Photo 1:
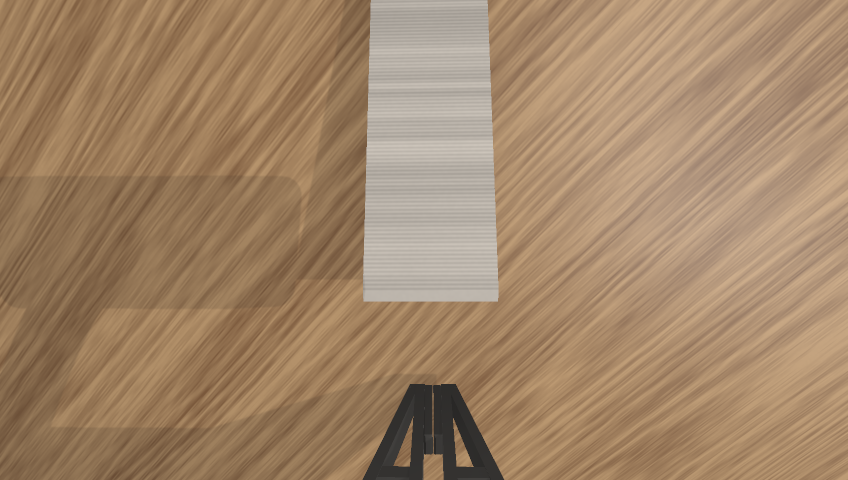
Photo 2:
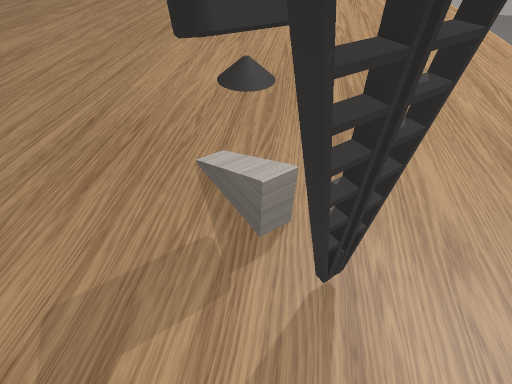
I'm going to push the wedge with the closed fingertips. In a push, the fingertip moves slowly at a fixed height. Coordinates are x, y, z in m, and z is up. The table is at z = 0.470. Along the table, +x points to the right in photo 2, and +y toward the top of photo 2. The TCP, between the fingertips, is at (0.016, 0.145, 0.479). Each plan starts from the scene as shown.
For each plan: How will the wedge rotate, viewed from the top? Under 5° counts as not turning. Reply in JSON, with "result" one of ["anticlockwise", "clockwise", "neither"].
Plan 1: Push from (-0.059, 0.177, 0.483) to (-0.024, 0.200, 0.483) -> {"result": "anticlockwise"}
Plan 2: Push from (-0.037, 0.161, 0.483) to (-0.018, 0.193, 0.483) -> {"result": "anticlockwise"}
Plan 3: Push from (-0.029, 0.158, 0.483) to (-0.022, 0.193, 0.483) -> {"result": "anticlockwise"}
